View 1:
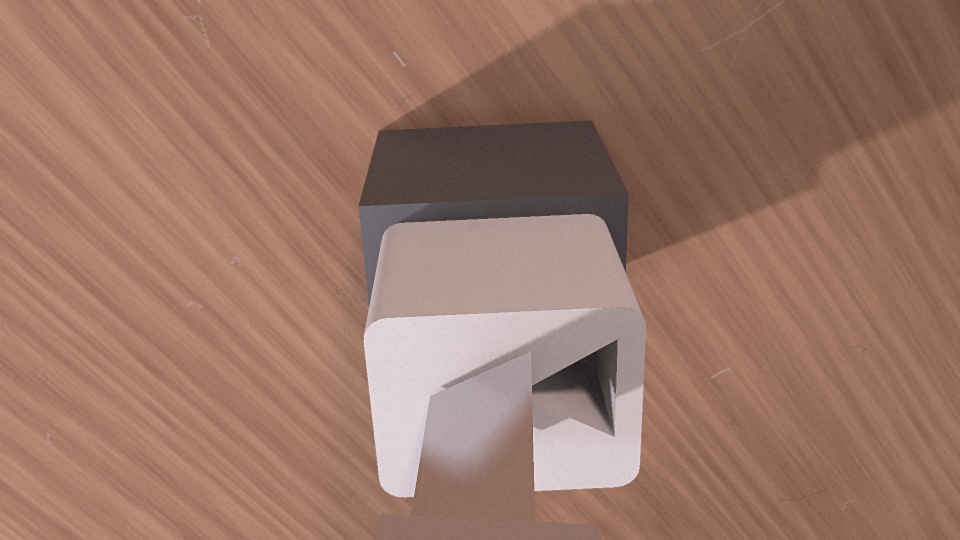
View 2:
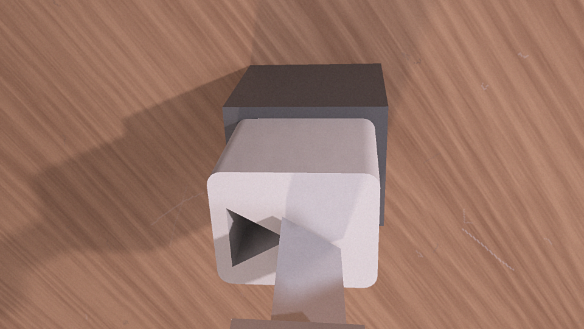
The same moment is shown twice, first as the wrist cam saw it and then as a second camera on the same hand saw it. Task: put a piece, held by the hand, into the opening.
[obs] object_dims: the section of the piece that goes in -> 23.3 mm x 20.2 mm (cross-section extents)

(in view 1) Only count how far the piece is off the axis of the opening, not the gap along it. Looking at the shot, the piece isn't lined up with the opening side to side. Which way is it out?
Left
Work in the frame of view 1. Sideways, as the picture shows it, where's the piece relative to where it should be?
Too far left
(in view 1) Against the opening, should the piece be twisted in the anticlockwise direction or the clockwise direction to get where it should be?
anticlockwise
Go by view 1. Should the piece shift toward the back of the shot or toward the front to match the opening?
Toward the back
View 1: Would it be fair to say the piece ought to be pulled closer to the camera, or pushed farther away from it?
pushed
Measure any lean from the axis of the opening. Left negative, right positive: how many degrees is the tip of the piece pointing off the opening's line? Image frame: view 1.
4°
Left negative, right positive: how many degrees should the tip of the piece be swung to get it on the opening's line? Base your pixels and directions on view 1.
-4°
